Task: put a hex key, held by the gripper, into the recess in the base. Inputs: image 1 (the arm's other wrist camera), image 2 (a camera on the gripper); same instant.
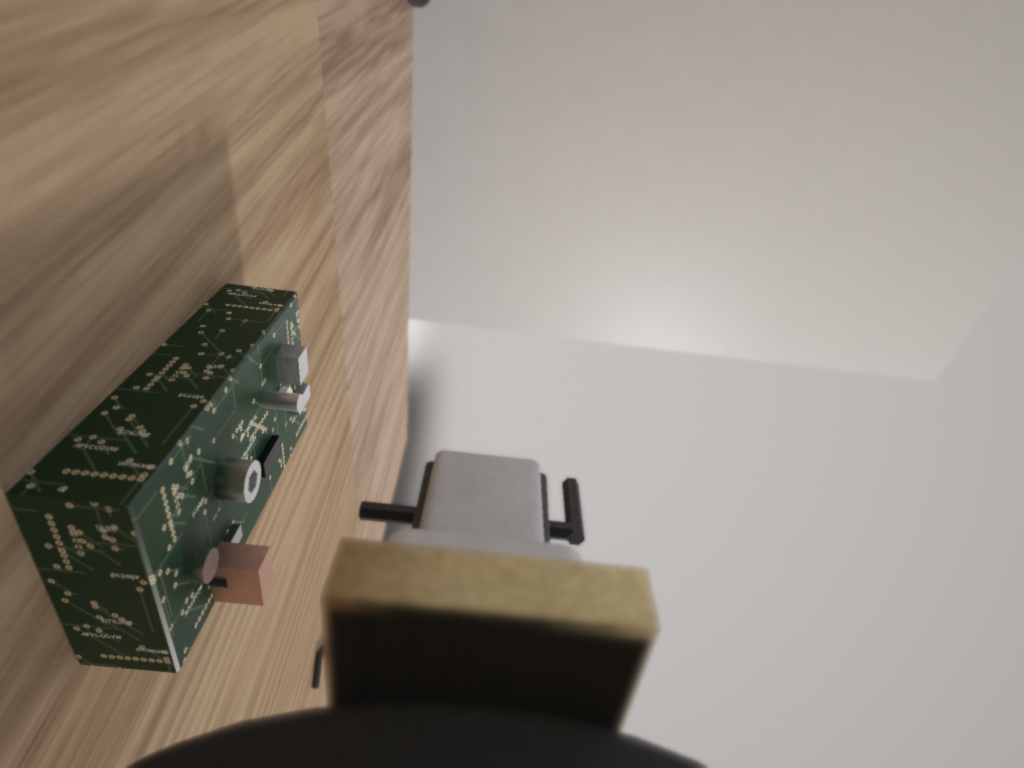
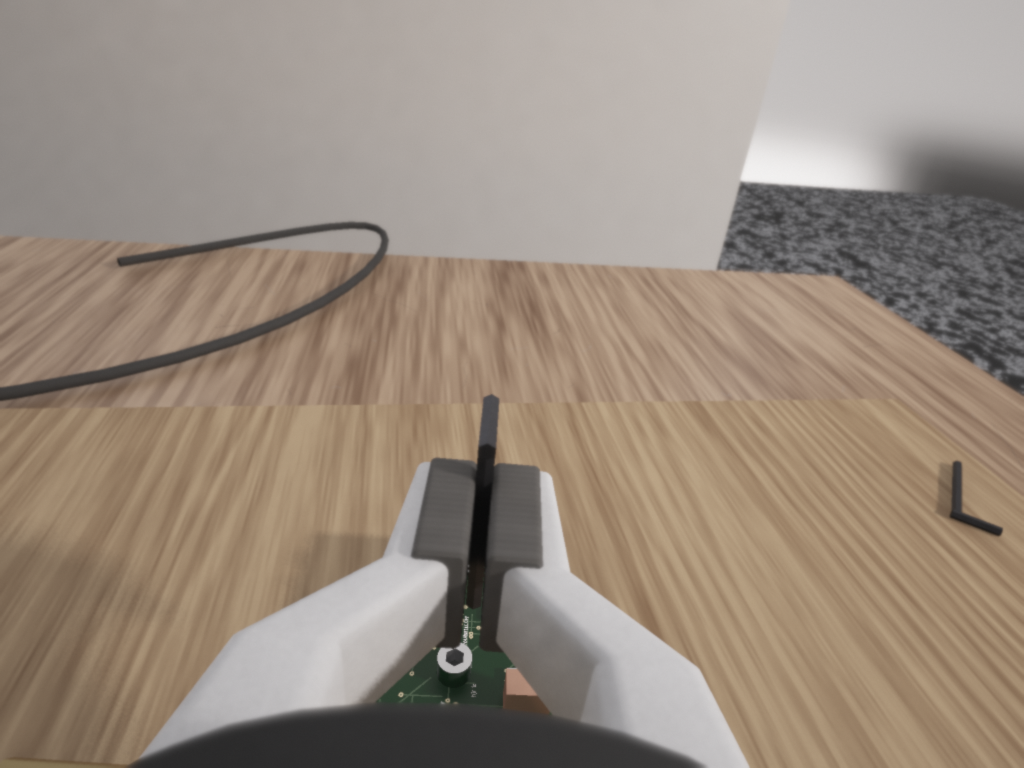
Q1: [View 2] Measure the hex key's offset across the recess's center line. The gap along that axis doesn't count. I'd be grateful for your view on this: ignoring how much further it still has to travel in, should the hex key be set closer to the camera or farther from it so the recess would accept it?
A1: farther
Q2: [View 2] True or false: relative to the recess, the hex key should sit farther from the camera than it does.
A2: True
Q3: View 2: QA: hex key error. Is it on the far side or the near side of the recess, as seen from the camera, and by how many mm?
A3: Near side, 1.2 mm
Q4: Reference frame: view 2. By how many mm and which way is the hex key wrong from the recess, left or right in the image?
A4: 2.9 mm right
